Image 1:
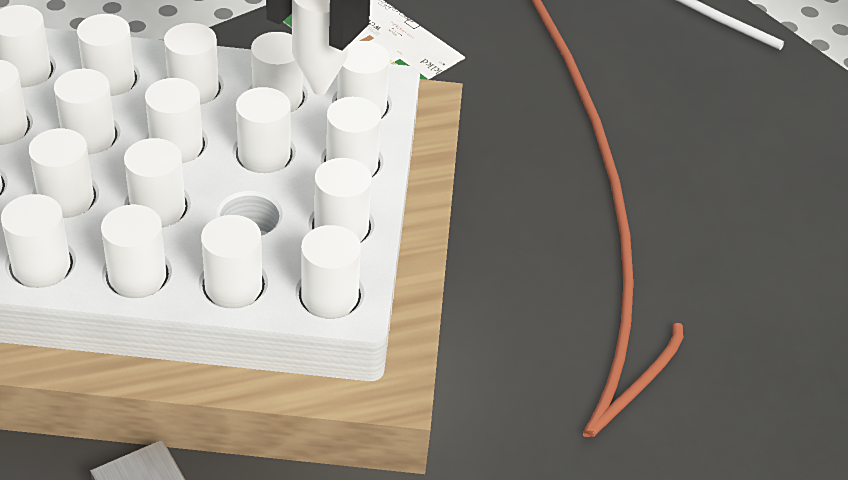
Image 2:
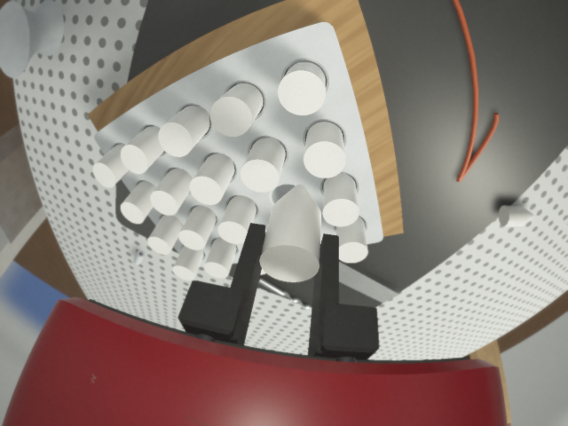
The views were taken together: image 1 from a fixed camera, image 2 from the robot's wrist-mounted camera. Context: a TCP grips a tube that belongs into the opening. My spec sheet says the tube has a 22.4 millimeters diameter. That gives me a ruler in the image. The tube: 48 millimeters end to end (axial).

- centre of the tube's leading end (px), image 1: (319, 90)
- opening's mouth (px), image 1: (249, 213)
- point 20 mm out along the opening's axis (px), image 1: (248, 178)
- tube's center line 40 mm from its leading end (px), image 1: (321, 11)
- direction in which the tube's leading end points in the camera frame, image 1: [-0.07, 0.68, 0.73]
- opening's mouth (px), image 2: (287, 199)
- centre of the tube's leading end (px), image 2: (299, 189)
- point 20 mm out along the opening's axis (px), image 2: (284, 217)
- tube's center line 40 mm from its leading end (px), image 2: (291, 249)
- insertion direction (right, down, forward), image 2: [0.13, -0.65, 0.74]
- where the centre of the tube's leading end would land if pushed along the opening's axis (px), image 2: (305, 150)
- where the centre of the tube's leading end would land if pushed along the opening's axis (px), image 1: (318, 164)
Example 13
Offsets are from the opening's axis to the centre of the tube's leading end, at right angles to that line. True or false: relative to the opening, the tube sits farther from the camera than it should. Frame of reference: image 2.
False
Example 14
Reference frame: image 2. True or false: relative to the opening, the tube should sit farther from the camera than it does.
True
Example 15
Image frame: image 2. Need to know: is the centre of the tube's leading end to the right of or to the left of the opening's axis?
right
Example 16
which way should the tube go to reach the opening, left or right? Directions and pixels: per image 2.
left
